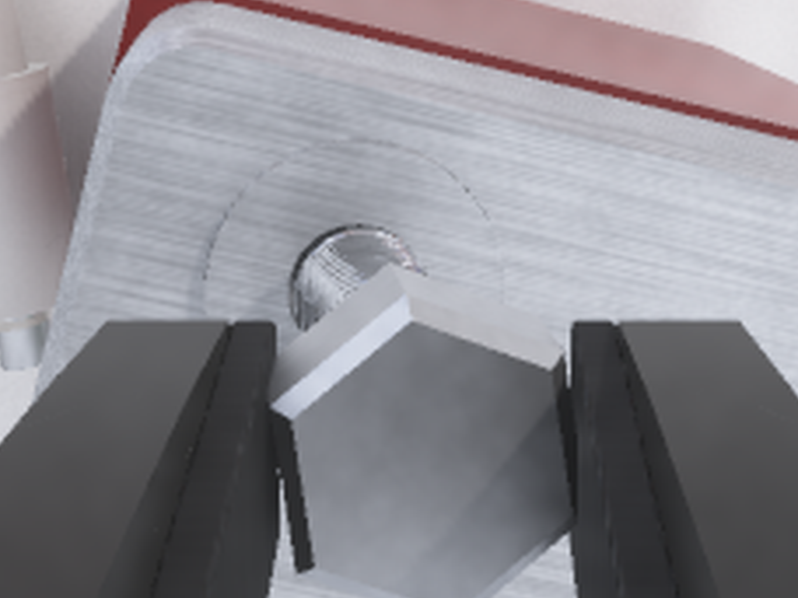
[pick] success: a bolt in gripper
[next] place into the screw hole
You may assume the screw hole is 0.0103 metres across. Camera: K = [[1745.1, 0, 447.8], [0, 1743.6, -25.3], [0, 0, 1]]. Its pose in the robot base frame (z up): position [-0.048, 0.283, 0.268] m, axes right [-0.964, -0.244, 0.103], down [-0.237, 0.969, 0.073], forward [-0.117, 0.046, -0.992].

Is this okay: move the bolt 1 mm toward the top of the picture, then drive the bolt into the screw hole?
No. That move goes the wrong way. Tilt the bolt's tail end 2.7° to the left, pivoting on its tip. Move the bolt 1 mm toward the bottom of the picture. Then slide it straight in.

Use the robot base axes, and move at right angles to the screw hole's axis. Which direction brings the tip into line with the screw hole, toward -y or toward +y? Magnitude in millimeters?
+y, 1 mm

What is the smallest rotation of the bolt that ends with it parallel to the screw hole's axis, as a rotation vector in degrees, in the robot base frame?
[-2, 2, 0]

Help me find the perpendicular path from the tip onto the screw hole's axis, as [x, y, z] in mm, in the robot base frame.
[-0.2, 1.0, 0.0]

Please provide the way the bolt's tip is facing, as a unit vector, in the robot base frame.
[0.04, 0.03, -1.00]
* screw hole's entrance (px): [356, 291]
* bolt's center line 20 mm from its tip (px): [392, 370]
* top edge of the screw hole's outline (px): [355, 224]
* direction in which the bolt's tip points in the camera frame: [-0.15, -0.06, 0.99]
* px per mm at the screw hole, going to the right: 13.2

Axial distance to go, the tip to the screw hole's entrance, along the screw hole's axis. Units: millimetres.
Can't tell exactly when looking along the axis: roughly 0 to 12 mm. A look from the side would help.
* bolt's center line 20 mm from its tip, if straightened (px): [377, 375]
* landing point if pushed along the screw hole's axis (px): [357, 278]
